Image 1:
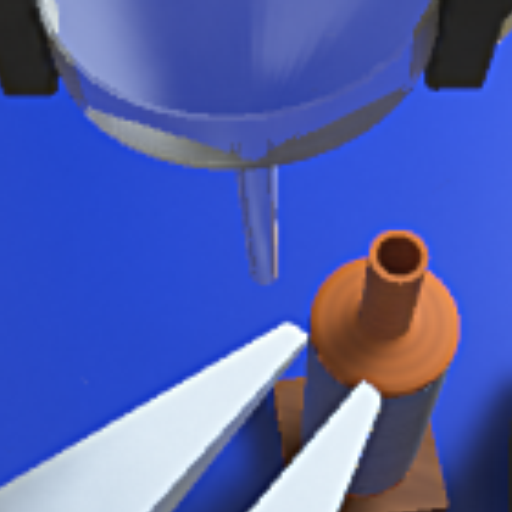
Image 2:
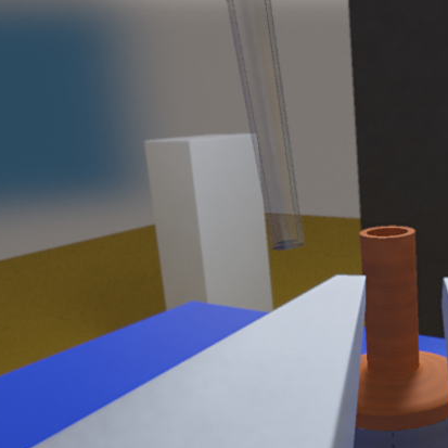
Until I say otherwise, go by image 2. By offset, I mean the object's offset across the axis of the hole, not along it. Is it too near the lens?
Yes
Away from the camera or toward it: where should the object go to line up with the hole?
Away from it
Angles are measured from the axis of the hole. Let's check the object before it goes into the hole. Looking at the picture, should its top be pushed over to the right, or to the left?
Right
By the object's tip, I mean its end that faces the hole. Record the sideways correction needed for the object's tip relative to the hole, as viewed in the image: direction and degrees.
Left, 4°
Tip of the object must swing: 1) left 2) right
1
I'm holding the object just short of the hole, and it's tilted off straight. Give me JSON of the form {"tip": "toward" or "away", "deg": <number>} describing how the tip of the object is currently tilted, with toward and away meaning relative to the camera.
{"tip": "toward", "deg": 2}
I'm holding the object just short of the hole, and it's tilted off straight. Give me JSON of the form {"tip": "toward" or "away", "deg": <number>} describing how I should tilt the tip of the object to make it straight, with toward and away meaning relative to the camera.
{"tip": "away", "deg": 2}
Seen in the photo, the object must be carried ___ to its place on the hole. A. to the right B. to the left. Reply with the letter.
A
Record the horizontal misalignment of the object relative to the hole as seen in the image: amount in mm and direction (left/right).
18 mm left
